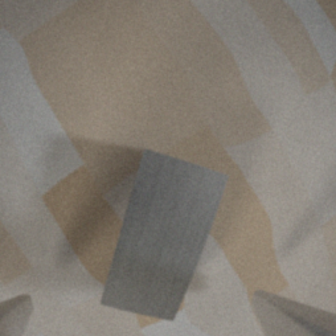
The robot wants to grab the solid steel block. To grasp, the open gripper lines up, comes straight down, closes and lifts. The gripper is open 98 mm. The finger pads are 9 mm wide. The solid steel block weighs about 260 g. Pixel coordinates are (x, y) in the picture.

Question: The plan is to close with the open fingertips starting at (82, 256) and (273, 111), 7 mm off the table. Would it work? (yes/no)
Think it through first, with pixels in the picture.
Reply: Way in: clear.
The fingers overlap it by 11 mm from their tips.
They meet a corner or a slope.
That's too steep for friction to hold.
Answer: no
